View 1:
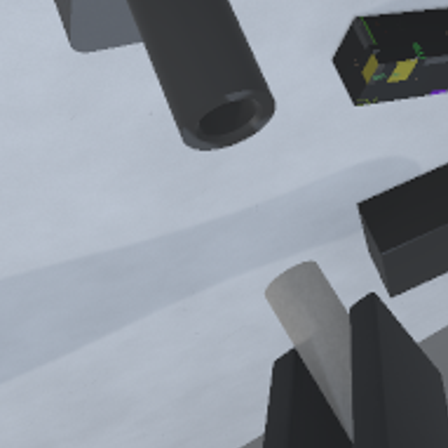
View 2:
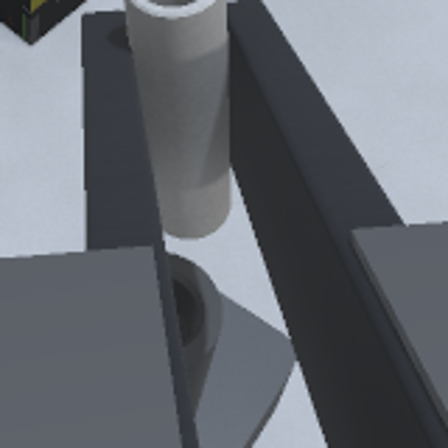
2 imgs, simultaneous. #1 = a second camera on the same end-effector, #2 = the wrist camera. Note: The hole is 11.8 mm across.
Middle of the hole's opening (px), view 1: (229, 121)
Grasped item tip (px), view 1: (291, 280)
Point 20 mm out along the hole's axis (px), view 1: (267, 209)
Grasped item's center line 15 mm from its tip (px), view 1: (335, 351)
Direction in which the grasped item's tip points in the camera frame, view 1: [-0.52, -0.74, 0.43]
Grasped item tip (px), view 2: (189, 202)
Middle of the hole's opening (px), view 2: (160, 309)
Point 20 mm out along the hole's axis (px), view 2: (171, 248)
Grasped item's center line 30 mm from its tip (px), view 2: (179, 64)
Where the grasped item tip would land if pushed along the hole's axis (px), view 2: (166, 312)
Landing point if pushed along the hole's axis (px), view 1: (223, 122)

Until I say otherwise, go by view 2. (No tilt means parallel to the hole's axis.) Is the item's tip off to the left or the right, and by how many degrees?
The right, 8°

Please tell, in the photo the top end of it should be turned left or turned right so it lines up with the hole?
right

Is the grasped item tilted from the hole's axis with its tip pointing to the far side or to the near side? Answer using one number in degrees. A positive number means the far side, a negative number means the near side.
0

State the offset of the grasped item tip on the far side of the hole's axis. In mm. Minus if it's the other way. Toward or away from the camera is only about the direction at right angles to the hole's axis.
0
